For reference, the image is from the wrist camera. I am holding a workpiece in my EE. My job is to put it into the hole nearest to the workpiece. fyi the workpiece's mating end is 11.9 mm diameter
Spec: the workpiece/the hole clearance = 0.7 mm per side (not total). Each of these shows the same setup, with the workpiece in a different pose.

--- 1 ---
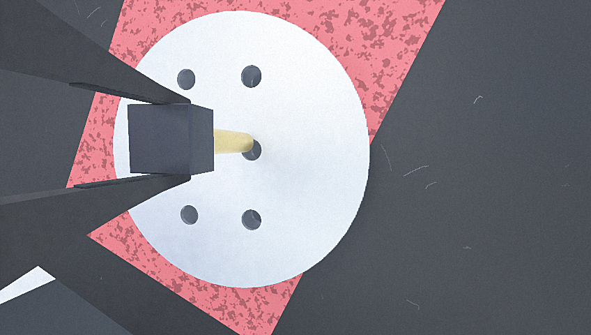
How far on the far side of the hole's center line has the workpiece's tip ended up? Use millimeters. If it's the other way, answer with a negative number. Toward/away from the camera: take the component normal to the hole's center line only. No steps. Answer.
+3.7
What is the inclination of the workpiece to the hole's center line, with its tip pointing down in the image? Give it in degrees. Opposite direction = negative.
0
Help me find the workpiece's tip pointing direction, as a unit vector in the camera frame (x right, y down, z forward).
[0.17, -0.08, 0.98]

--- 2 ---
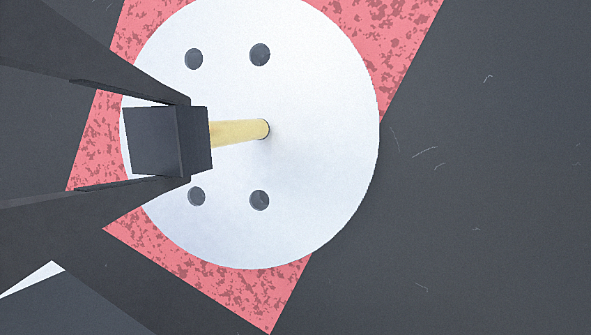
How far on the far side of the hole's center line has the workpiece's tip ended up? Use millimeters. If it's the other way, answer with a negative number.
-1.7
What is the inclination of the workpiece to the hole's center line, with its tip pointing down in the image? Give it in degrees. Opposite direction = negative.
-9
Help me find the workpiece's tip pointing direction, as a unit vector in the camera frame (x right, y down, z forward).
[0.34, -0.20, 0.92]
